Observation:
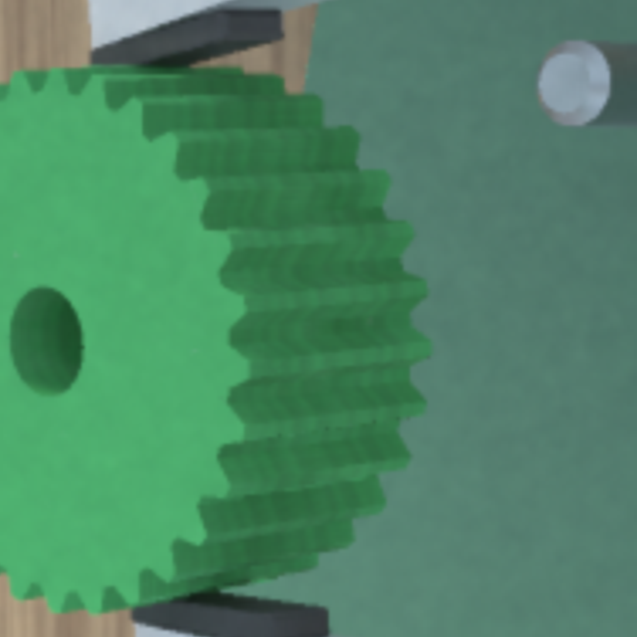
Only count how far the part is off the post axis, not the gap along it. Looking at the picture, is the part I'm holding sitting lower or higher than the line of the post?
lower
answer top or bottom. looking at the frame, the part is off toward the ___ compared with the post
bottom
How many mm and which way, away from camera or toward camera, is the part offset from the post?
7 mm away from the camera.
